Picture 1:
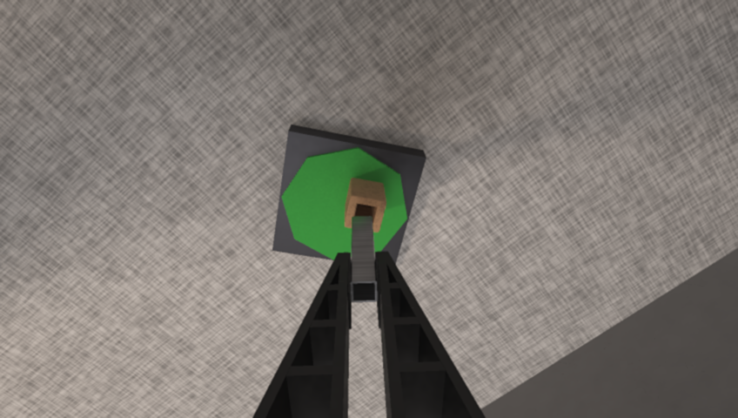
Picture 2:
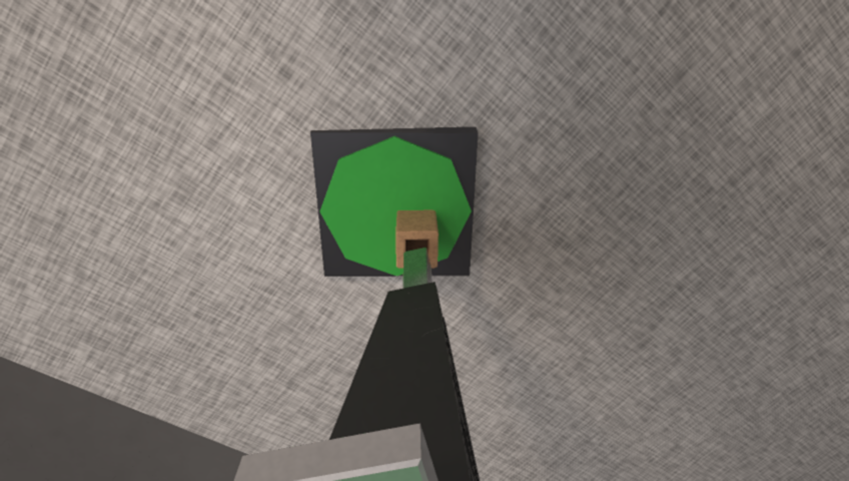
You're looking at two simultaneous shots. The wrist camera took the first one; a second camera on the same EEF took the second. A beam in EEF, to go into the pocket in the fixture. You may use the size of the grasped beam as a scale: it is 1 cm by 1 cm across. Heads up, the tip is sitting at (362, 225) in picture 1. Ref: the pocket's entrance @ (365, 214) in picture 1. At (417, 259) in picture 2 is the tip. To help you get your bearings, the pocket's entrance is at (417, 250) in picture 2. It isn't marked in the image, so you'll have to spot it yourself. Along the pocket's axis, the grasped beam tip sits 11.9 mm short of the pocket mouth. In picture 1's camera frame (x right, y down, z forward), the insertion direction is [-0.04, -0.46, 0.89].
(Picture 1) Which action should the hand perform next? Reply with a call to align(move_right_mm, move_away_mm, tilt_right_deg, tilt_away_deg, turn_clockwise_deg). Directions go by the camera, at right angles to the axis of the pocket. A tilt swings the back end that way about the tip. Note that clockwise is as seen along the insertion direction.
align(1.8, 0.5, 0, 0, 13)
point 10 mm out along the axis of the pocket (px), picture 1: (365, 224)
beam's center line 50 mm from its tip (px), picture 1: (363, 288)
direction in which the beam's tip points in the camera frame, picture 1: [-0.03, -0.46, 0.89]
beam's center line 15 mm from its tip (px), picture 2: (418, 278)
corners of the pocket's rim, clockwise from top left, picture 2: (405, 239), (428, 239), (428, 260), (405, 260)
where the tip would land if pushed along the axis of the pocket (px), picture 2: (417, 246)
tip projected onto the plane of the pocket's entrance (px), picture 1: (361, 214)
